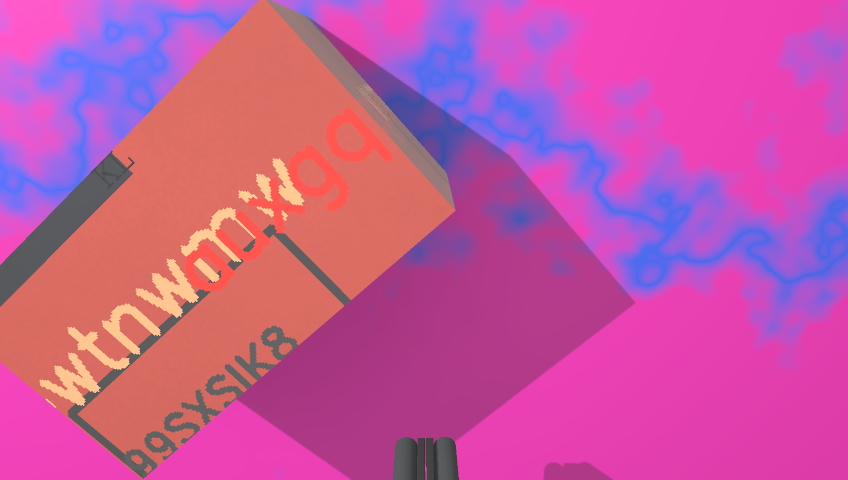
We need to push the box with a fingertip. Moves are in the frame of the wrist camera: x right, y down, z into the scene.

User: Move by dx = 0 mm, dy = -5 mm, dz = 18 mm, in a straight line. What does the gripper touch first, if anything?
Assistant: Nothing

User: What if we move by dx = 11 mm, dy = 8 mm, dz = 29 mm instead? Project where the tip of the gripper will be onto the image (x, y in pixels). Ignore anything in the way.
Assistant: (469, 461)
